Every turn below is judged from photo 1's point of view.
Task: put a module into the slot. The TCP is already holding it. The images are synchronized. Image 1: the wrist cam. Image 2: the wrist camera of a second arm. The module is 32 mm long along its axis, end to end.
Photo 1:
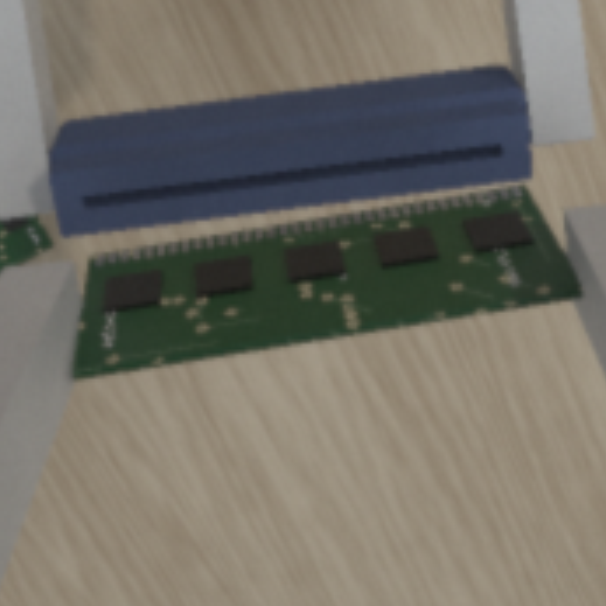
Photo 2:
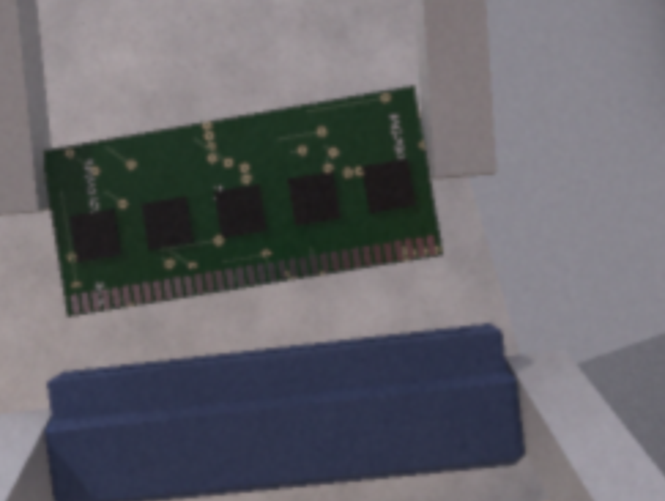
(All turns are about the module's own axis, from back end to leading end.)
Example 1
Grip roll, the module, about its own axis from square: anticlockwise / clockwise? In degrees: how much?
Anticlockwise, 1°

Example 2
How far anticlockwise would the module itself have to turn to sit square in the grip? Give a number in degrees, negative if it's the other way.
-1
